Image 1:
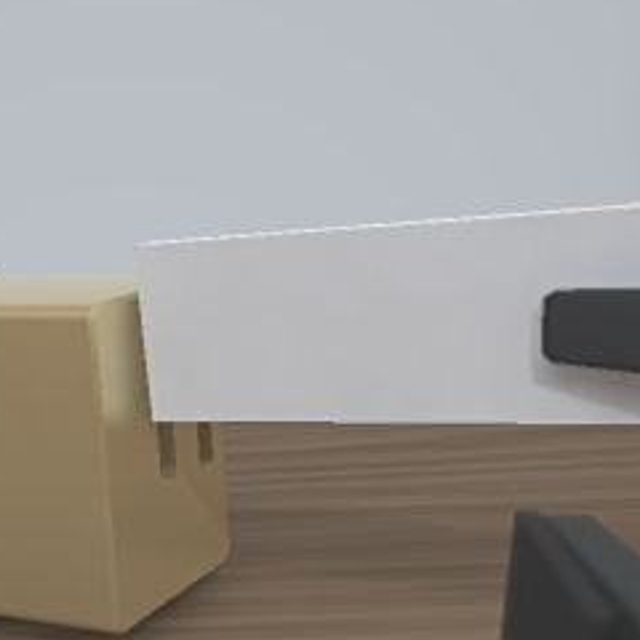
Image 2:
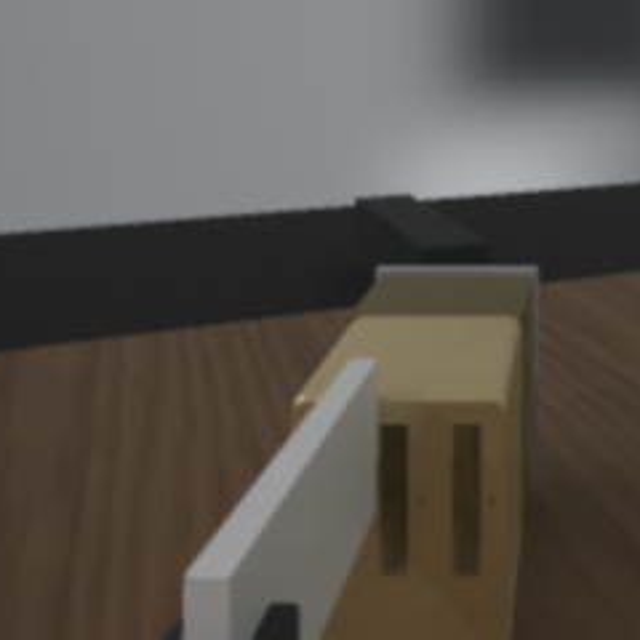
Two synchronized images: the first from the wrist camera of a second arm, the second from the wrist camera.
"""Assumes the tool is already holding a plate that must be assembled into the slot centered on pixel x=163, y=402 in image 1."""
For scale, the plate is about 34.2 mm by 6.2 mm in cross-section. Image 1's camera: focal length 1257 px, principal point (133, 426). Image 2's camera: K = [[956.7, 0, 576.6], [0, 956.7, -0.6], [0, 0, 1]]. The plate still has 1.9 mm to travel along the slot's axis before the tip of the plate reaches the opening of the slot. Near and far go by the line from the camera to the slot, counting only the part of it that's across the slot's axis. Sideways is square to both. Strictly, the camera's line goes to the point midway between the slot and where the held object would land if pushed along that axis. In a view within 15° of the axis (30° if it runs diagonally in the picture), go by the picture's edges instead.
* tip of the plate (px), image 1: (150, 331)
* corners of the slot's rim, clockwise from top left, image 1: (149, 320), (165, 315), (177, 480), (161, 488)
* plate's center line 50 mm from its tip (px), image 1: (397, 323)
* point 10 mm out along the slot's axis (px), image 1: (207, 404)
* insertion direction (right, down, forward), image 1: [-0.86, -0.05, 0.51]
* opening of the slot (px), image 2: (393, 499)
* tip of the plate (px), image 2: (363, 434)
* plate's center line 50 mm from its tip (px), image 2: (300, 544)
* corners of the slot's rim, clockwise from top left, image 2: (380, 423), (408, 423), (407, 575), (379, 575)
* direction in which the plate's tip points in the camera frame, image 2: [0.00, 0.07, 1.00]
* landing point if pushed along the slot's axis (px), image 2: (365, 430)
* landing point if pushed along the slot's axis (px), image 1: (141, 331)
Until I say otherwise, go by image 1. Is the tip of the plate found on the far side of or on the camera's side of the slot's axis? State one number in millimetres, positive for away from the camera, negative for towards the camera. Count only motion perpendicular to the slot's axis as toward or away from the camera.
-9.6
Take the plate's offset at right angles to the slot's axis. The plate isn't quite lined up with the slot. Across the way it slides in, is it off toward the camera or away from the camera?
toward
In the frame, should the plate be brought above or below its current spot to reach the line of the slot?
Below
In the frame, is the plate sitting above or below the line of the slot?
Above
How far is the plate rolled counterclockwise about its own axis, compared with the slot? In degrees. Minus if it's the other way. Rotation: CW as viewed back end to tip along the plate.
0.0
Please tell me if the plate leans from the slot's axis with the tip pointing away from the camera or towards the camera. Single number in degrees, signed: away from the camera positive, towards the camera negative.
+0.5
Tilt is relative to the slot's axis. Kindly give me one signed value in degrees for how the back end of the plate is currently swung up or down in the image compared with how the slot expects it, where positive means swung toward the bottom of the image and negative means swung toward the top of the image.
-2.3°
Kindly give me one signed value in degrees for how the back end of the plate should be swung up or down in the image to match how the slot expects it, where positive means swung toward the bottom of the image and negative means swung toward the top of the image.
+2.3°
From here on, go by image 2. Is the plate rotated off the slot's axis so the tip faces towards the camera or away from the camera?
away
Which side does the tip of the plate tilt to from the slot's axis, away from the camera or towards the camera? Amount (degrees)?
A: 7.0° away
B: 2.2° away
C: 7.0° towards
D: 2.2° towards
B
